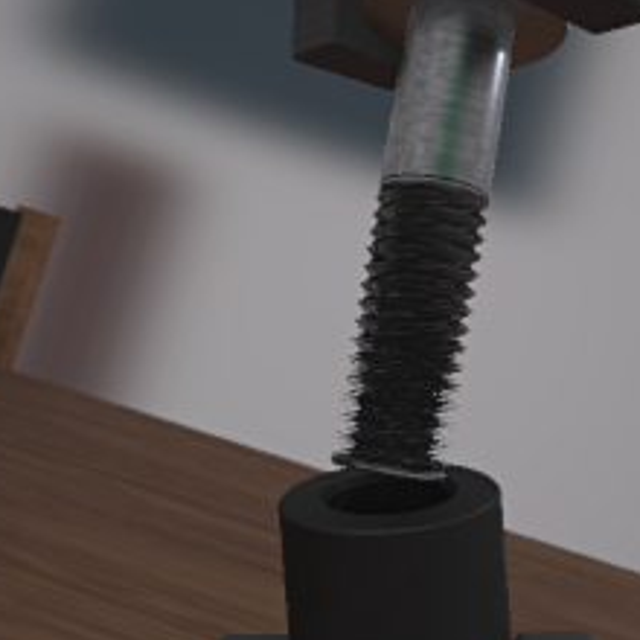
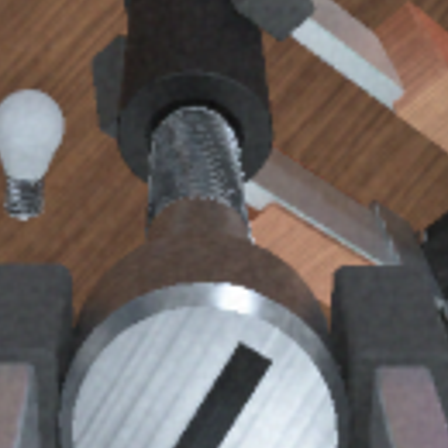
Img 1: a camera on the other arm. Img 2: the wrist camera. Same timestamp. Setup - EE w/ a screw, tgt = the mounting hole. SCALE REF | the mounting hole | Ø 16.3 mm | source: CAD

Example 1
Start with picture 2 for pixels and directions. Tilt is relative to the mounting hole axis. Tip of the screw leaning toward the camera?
No

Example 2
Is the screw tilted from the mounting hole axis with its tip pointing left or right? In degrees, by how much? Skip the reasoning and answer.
Left, 1 degree

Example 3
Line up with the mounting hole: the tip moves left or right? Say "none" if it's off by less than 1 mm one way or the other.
none

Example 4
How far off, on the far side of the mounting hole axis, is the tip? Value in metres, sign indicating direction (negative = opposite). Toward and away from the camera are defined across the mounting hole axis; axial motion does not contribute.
0.0000

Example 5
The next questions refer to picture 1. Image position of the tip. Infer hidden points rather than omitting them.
(387, 473)

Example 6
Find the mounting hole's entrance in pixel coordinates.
(388, 491)

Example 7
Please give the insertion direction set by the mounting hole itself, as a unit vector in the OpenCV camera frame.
[0.08, 1.00, 0.03]

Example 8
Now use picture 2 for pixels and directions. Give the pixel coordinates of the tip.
(194, 146)

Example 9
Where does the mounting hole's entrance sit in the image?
(194, 137)

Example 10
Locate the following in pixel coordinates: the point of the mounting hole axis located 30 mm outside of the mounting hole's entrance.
(195, 265)

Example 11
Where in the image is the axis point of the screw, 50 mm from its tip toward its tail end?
(199, 290)

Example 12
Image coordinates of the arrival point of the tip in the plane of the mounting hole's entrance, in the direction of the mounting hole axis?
(194, 137)

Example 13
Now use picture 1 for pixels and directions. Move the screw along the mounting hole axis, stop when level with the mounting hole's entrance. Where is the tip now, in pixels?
(388, 491)
